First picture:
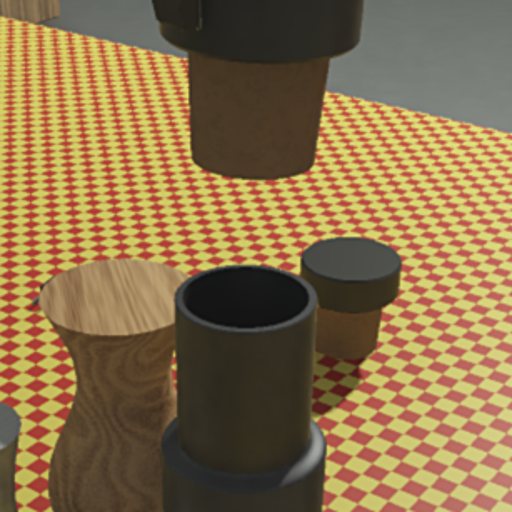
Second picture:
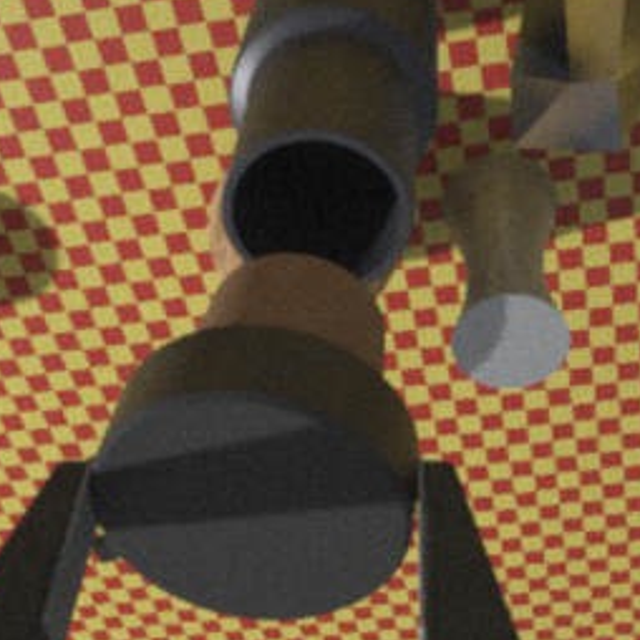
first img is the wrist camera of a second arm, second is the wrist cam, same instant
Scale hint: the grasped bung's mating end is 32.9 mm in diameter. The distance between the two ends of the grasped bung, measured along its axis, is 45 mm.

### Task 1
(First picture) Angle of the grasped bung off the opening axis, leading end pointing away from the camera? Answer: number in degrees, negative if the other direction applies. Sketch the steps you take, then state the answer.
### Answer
Leading end at (252, 158)
30 mm back along its center line: (259, 31)
If it were straight, that would be at (254, 32)
The difference has a component of 1.6 px away from the camera
At about 1.27 px/mm, that's 1.6 / 1.27 = 1.3 mm
Its back end leans asin(1.3 / 30) = 2° that way, so its leading end points towards the camera
Final answer: -2

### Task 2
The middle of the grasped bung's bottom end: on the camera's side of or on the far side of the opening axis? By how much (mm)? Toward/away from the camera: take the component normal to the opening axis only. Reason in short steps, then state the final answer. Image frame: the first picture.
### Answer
The first picture: leading end at (252, 158), opening at (245, 296)
The second picture: leading end at (297, 328), opening at (316, 216)
Let g be the gap along the axis, d the offset away from the first picture's camera, and s the offset to the right in the first picture
s ≈ 1.3 mm
In the first picture it looks 33.5 mm out along the axis: 0.88 g + 0.48 d = 33.5
In the second picture it looks -0.4 mm across the axis (right is positive): -0.58 d - 0.81 s = -0.4
Solving: g = 38.7 mm, d = -1.1 mm
Final answer: Camera's side, 1.1 mm

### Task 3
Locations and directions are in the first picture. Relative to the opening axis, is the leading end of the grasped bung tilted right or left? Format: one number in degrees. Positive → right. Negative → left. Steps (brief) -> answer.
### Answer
Leading end at (252, 158)
30 mm back along its center line: (259, 31)
If it were straight, that would be at (254, 32)
The difference has a component of 5.0 px right
At about 4.37 px/mm, that's 5.0 / 4.37 = 1.1 mm
Its back end leans asin(1.1 / 30) = 2° that way, so its leading end points left
Final answer: -2

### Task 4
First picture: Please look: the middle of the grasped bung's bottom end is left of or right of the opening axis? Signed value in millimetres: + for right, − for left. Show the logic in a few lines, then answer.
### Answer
Leading end at (252, 158), opening at (245, 296)
Gap along the axis ≈ 38.7 mm
Pushed straight in, it lands at (250, 298)
Its miss has a component of 4.8 px right
Scale that way ≈ 3.77 px/mm
Offset = 4.8 / 3.77 = 1.3 mm
Final answer: 1.3
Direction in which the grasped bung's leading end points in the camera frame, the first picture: [-0.03, 0.83, 0.56]
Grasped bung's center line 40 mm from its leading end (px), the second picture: (255, 495)
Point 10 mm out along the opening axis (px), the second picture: (312, 244)
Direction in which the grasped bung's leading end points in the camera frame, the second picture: [0.08, -0.63, 0.77]
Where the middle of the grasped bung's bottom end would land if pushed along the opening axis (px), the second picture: (315, 209)

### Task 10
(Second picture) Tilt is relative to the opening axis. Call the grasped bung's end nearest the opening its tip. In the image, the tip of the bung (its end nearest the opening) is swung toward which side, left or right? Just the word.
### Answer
right

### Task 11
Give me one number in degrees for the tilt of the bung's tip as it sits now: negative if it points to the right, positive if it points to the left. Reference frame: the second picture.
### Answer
-3°

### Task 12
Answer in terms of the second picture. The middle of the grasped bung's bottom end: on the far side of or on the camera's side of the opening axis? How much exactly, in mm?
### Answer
Camera's side, 1.6 mm

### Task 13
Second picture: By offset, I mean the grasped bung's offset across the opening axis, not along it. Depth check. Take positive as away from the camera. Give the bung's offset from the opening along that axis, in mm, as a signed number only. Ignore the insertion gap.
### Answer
-1.6
